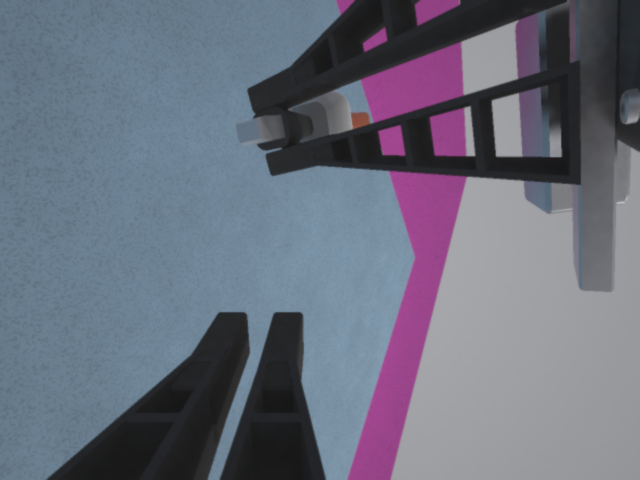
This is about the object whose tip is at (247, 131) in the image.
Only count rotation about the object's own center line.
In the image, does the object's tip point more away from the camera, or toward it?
toward
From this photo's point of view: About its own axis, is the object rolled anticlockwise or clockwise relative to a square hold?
clockwise
